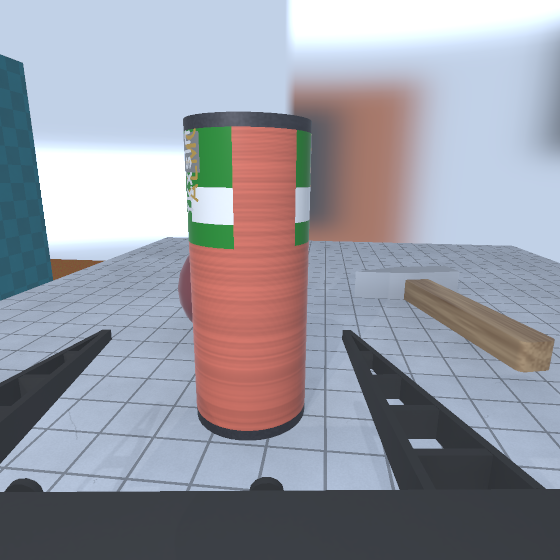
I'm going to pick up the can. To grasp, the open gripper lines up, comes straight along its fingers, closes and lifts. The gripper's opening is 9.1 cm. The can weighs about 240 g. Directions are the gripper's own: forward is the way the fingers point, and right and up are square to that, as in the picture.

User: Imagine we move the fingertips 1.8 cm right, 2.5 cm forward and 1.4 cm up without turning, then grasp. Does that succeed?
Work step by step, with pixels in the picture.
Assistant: Open fingertips: (172, 284) and (374, 284)
Their height above the table: 6.5 cm
Way in: clear.
The fingers overlap it by 2.2 cm from their tips.
Width at the pads: 5.1 cm
Once gripped, the pads press on it about 10° from head-on.
Weight: about 240 g
Center of mass: (249, 277)
The pads can hold that.
Answer: Yes

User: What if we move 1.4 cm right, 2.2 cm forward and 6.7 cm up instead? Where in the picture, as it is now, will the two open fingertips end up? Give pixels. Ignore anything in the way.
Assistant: (150, 157) and (374, 160)

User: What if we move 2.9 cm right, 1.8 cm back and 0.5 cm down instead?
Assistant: (176, 367) and (431, 367)

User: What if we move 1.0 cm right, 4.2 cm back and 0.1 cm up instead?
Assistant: (89, 386) and (398, 385)
